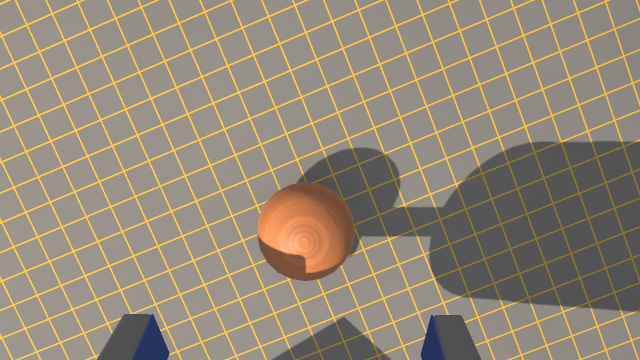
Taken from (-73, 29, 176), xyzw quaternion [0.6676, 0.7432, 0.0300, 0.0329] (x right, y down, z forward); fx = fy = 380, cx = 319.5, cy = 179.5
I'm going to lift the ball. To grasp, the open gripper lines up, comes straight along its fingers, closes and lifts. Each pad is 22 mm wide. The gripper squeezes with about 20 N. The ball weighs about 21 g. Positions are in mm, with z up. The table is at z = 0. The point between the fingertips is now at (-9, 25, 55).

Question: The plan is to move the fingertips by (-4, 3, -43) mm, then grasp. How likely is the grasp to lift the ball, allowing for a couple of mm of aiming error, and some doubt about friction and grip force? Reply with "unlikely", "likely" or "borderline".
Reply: unlikely

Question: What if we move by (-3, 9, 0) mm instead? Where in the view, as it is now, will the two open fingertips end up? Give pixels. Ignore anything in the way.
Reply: (189, 328) and (453, 329)
